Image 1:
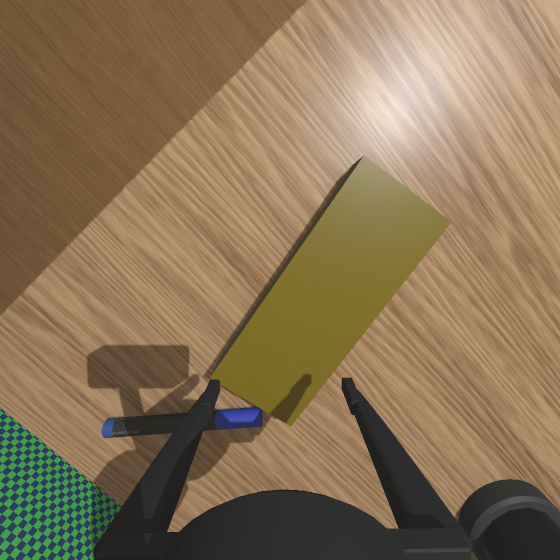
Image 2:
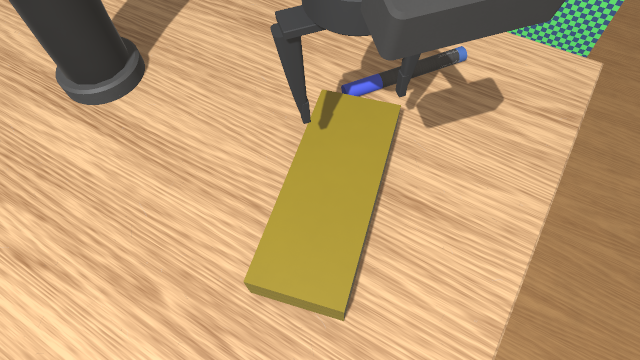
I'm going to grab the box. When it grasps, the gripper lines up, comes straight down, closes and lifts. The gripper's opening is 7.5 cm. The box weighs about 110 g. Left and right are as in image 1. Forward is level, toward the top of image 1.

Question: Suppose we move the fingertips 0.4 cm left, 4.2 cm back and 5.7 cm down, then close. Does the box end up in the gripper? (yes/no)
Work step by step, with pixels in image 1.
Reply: Open fingertips: (231, 391) and (319, 390)
Their height above the table: 1.5 cm
Way in: clear.
The fingers overlap it by 1.3 cm from their tips.
They meet a corner or a slope.
That's too steep for friction to hold.
Answer: no
